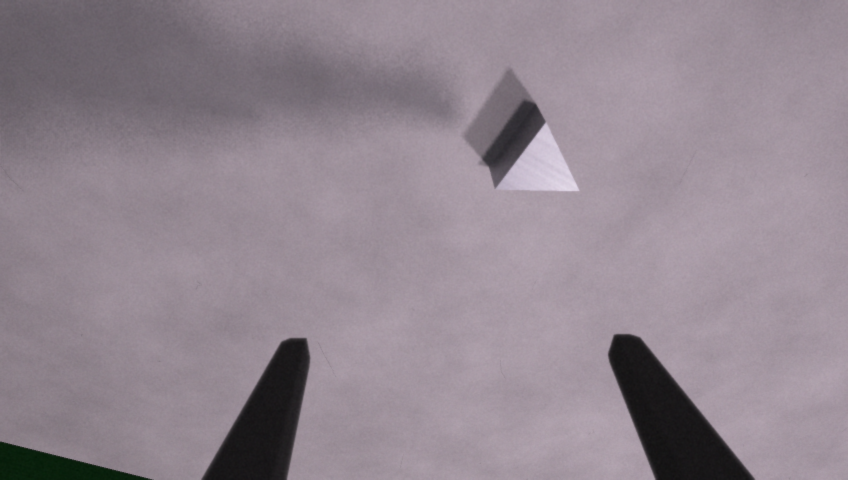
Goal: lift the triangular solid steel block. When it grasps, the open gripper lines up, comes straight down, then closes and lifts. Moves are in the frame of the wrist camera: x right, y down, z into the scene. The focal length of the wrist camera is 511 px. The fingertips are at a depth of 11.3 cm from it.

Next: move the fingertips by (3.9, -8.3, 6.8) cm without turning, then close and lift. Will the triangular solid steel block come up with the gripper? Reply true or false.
false

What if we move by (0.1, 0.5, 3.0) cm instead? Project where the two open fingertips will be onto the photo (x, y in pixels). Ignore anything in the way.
(334, 343) and (574, 341)

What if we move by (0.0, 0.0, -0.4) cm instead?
(304, 352) and (617, 348)

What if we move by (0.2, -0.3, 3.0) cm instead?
(340, 313) and (579, 310)

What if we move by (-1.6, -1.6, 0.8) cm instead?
(246, 272) and (529, 270)

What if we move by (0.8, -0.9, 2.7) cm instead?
(358, 294) and (603, 291)

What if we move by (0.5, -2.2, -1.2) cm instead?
(321, 249) and (659, 247)
